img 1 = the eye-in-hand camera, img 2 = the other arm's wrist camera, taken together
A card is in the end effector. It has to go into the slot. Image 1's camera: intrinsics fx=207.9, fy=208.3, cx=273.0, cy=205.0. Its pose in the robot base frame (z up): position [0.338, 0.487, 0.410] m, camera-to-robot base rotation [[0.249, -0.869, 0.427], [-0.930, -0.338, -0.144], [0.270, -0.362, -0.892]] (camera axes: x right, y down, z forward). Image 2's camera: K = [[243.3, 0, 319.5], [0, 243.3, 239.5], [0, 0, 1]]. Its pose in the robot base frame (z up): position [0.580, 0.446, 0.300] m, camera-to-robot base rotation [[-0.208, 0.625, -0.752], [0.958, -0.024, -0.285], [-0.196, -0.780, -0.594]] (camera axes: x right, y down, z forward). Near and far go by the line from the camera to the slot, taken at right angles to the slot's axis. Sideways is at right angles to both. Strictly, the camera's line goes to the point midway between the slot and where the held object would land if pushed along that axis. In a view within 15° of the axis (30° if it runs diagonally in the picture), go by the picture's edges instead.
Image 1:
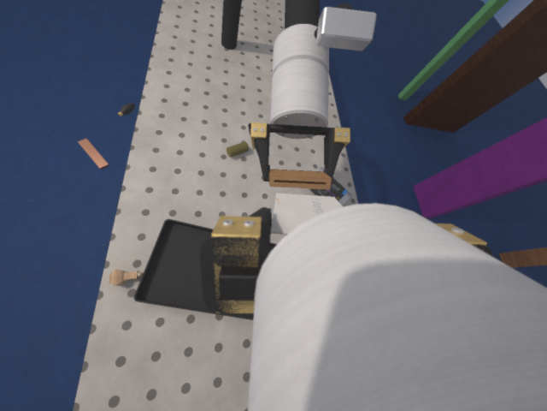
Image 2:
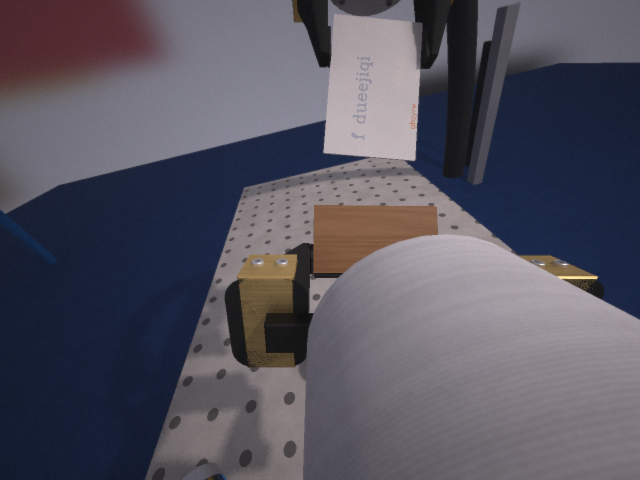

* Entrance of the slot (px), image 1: [300, 182]
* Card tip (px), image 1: [305, 195]
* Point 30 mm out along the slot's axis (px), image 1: [304, 190]
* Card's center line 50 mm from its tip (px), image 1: [311, 213]
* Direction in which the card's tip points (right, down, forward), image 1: [0.05, -0.30, 0.95]
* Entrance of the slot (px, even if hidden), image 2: [372, 208]
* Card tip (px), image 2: [369, 157]
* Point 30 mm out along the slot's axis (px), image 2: [372, 156]
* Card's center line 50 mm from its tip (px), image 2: [374, 75]
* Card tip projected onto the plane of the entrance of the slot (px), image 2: [370, 210]
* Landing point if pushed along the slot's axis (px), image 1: [300, 186]
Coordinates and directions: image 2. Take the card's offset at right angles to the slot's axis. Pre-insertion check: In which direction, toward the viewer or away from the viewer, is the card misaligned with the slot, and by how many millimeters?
Away from the viewer, 4 mm
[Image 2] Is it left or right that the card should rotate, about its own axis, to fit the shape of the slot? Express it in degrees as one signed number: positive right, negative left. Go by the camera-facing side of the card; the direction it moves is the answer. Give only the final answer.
0
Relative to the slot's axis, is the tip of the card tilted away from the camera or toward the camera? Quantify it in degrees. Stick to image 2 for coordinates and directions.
Away, 1 degree
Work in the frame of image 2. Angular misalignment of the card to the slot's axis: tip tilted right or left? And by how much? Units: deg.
Left, 5 degrees
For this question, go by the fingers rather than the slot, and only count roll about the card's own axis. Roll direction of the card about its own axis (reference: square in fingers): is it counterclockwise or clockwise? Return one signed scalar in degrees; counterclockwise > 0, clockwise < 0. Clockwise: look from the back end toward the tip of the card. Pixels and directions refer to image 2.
0
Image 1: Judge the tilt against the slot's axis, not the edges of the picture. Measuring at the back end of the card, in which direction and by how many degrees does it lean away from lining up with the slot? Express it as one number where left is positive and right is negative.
+2°
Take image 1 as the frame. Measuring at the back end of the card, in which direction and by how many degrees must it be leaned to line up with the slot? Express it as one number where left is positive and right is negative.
-2°
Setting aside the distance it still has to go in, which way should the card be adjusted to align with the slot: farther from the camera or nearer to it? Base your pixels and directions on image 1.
Nearer
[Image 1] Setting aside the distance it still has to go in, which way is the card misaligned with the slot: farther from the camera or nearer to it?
Farther
